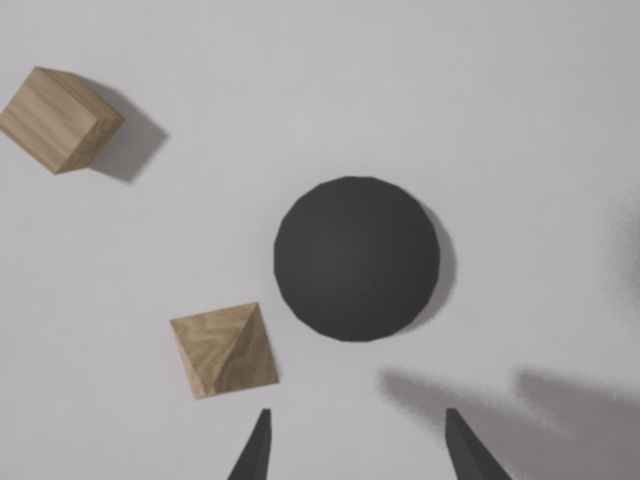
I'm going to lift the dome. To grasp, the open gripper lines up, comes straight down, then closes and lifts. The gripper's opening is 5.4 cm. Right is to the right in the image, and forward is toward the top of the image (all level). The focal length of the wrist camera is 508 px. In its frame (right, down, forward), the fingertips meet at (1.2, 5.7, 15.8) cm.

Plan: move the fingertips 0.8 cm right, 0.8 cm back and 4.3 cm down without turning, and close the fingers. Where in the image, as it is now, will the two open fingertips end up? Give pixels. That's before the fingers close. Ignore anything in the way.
(302, 377) and (438, 376)

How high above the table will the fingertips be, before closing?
1.7 cm

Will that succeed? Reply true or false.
false

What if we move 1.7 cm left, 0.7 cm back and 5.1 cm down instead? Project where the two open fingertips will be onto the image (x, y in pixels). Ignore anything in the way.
(243, 366) and (374, 365)

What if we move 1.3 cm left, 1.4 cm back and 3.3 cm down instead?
(247, 406) and (389, 405)

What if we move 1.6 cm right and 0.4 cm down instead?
(324, 415) and (494, 415)

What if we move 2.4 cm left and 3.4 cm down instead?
(217, 369) and (361, 369)

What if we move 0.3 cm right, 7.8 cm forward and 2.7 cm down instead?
(283, 162) and (449, 160)

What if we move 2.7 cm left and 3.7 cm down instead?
(209, 366) and (351, 365)
